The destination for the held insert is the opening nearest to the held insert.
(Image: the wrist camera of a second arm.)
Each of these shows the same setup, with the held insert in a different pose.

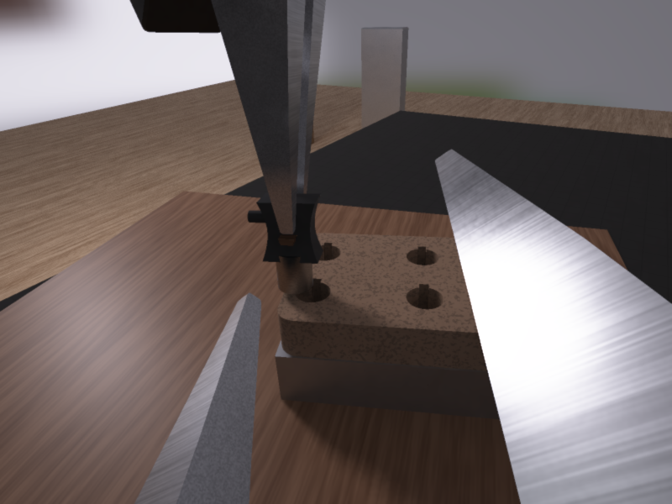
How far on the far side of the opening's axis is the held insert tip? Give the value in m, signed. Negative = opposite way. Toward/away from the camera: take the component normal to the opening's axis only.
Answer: 0.0015

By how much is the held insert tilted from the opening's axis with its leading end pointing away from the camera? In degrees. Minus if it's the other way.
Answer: -6

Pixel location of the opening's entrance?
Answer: [312, 291]

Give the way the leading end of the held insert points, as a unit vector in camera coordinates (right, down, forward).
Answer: [0.03, 0.91, 0.41]

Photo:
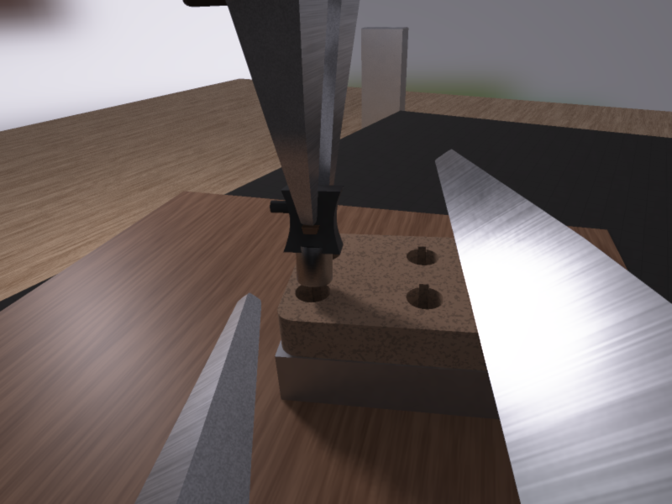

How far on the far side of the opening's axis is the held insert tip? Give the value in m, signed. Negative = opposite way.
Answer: -0.0013

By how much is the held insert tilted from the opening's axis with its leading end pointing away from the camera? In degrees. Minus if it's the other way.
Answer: -11

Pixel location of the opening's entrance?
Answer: [312, 291]

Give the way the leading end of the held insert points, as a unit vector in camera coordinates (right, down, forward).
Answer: [0.00, 0.94, 0.33]

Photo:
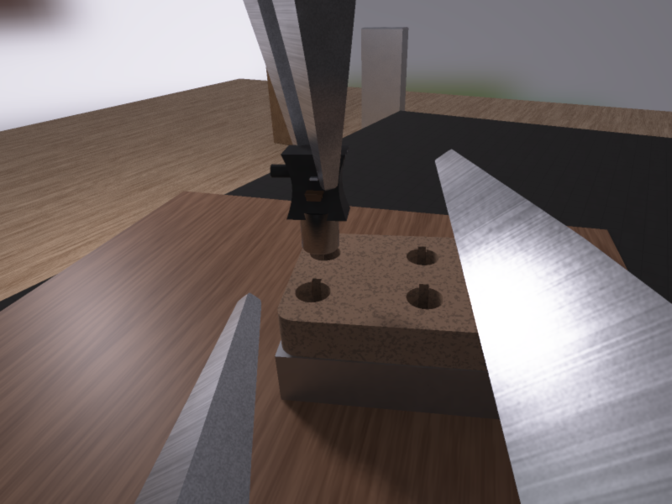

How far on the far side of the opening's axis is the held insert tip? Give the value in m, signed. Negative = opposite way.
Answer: -0.0011

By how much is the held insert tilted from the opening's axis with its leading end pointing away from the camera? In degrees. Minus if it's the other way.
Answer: -2

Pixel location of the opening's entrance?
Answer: [312, 291]

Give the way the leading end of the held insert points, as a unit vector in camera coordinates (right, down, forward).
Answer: [0.03, 0.88, 0.47]

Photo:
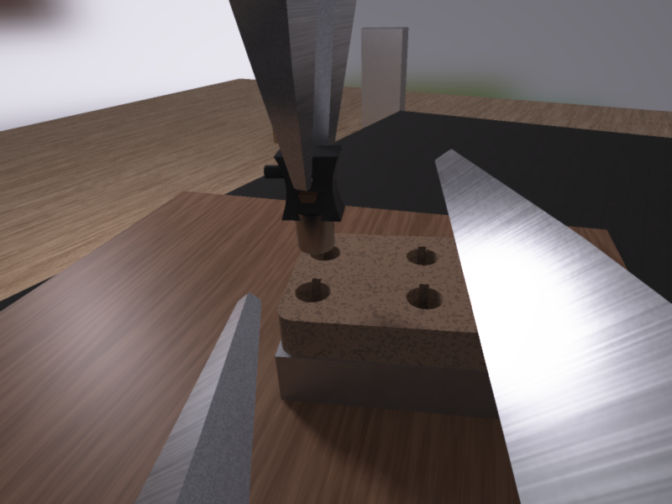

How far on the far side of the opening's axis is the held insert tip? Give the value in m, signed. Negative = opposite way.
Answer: 0.0002

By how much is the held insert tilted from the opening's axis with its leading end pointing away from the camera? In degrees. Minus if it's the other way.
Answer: 0

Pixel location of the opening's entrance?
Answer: [312, 291]

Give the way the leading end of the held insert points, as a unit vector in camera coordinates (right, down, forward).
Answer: [0.05, 0.86, 0.51]

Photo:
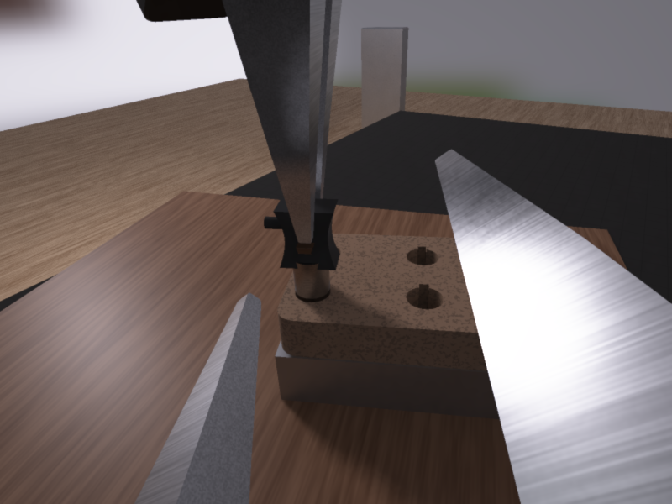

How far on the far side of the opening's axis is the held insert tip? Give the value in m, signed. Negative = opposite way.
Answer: 0.0000

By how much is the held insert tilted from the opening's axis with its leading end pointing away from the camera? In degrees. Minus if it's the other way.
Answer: 0

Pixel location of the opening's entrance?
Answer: [312, 291]

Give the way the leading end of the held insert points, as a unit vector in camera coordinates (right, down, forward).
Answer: [0.03, 0.86, 0.51]

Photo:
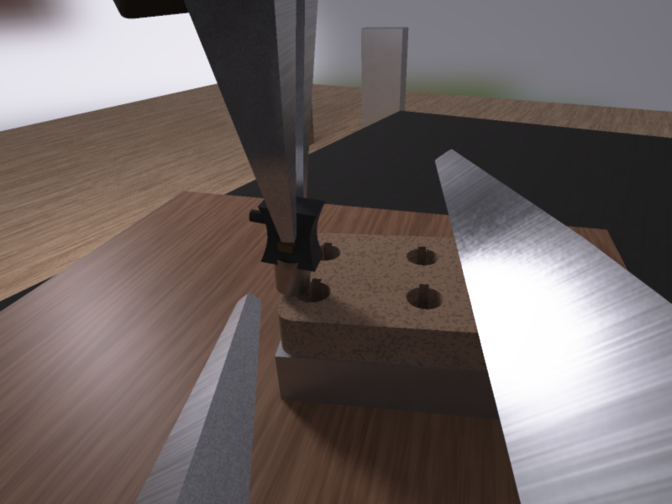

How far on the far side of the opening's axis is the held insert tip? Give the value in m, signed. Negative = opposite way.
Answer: 0.0023

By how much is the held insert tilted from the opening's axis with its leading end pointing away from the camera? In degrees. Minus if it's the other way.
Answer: 3

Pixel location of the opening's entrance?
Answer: [312, 291]

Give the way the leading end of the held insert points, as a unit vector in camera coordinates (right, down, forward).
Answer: [-0.05, 0.84, 0.55]

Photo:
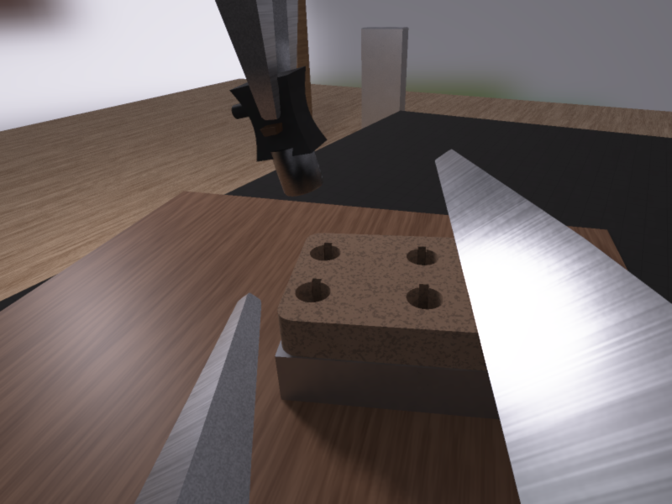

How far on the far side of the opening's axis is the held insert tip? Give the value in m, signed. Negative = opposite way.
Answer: -0.0033

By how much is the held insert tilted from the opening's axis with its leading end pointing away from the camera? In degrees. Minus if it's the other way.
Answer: -3

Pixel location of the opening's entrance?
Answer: [312, 291]

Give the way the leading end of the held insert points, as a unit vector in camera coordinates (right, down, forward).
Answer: [0.27, 0.84, 0.46]
